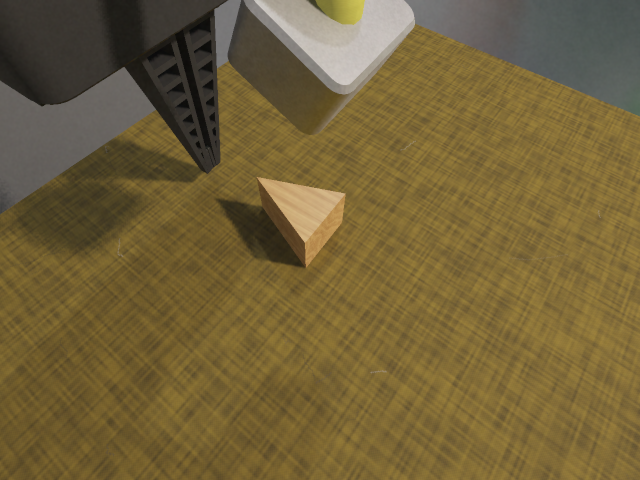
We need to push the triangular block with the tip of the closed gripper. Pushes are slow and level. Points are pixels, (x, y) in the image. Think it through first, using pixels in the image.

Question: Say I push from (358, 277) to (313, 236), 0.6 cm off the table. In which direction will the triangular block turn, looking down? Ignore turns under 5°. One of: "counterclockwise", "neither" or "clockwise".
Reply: Center of mass: (302, 218)
The line of the push goes through the center of mass.
That leaves almost no lever to turn it.
Answer: neither
